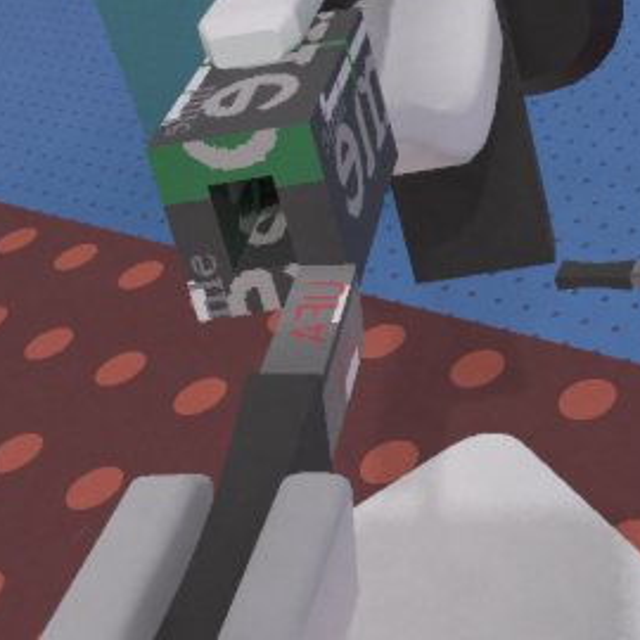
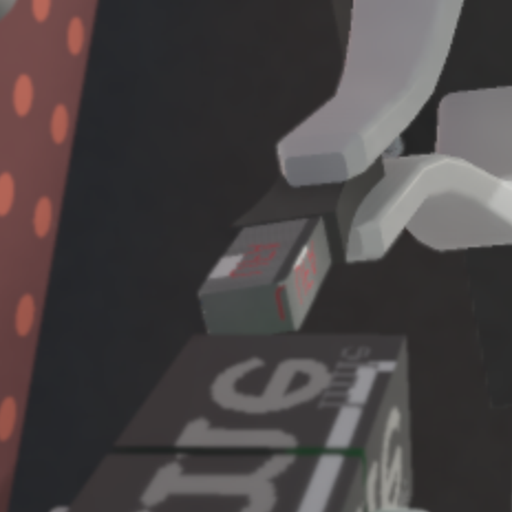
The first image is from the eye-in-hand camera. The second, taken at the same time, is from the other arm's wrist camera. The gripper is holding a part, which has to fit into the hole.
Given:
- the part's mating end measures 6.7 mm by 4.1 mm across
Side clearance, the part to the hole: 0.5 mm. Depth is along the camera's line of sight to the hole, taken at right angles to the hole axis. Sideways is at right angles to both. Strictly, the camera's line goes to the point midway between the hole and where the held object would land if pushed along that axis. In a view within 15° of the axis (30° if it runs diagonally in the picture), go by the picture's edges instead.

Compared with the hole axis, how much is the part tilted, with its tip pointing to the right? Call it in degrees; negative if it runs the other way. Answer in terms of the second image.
1.3

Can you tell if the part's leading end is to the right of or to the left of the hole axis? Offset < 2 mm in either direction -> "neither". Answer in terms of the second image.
Left

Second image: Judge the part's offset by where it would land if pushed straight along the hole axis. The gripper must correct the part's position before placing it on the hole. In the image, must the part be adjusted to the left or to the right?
To the right

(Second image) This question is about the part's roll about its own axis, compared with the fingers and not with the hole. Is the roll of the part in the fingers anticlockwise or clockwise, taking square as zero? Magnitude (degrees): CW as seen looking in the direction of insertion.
Clockwise, 0.1°

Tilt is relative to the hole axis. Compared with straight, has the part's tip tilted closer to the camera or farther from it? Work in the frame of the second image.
Closer to the camera.

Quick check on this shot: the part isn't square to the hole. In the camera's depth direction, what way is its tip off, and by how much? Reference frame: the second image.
Toward the camera, 2.2°

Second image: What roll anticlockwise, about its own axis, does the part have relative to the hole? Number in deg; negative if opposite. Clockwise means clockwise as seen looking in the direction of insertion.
-8.5

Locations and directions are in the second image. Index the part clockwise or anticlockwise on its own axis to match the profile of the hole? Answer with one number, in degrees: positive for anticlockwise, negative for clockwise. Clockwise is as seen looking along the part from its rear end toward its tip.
8.5

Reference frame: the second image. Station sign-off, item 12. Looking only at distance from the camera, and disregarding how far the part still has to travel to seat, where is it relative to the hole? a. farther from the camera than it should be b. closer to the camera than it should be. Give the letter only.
b
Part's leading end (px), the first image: [333, 301]
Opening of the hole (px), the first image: [252, 224]
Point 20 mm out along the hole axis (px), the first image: [174, 393]
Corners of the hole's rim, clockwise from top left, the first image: [206, 185], [272, 175], [297, 262], [233, 273]
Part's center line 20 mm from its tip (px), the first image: [267, 505]
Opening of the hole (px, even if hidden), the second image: [304, 414]
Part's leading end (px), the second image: [247, 312]
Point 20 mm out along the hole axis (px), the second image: [359, 296]
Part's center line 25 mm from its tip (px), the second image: [313, 200]
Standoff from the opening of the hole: 4.3 mm
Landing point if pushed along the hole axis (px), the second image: [230, 339]
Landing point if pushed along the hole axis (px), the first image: [343, 269]

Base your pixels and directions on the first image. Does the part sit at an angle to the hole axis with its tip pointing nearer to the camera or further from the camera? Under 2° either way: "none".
Nearer

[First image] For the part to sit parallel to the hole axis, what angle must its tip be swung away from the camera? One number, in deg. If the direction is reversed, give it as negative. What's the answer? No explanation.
2.6

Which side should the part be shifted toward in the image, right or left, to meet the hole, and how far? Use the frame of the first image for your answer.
Left, 7.6 mm
